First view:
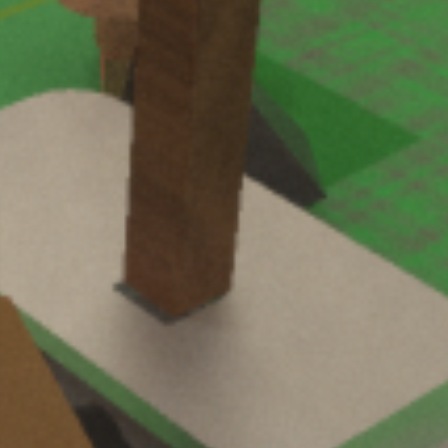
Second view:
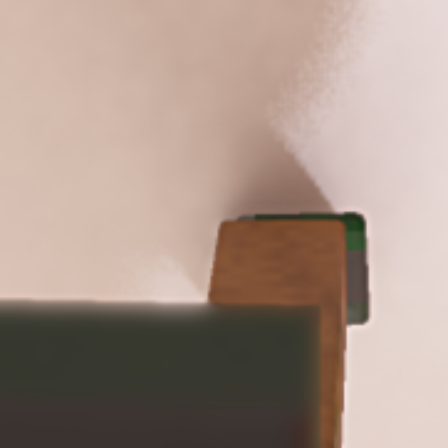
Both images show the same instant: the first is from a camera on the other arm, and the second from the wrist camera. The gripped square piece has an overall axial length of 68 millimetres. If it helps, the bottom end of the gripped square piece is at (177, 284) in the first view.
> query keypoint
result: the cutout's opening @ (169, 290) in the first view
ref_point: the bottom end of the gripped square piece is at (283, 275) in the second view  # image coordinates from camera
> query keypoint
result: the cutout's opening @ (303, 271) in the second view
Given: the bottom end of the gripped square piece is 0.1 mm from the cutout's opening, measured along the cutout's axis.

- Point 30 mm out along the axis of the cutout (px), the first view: (183, 109)
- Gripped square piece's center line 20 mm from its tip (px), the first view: (186, 166)
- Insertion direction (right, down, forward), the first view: [-0.03, 0.79, 0.61]
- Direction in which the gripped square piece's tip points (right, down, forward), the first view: [-0.03, 0.79, 0.61]
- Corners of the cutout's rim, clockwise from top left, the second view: (233, 215), (365, 211), (370, 325), (244, 328)
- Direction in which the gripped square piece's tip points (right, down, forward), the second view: [-0.01, -0.58, 0.82]
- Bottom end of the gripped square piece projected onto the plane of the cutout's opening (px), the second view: (283, 275)
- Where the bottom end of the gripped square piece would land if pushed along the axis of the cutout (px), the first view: (177, 285)
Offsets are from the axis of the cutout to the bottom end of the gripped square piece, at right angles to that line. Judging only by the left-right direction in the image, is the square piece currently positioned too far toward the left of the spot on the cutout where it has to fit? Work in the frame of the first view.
No
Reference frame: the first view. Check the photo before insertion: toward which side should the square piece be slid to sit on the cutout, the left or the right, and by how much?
The left, 1 mm
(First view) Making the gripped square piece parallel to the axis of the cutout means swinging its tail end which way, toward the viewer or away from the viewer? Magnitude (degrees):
0°
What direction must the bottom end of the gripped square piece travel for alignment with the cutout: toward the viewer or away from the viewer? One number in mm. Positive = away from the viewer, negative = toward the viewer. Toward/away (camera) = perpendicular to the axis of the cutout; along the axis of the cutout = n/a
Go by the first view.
-2
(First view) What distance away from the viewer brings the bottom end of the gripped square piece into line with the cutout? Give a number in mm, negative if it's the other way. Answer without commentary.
-2
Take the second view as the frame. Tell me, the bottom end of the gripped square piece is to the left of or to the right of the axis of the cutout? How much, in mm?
2 mm left
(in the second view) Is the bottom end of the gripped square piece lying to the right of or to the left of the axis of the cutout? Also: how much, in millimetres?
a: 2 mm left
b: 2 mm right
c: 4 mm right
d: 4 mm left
a
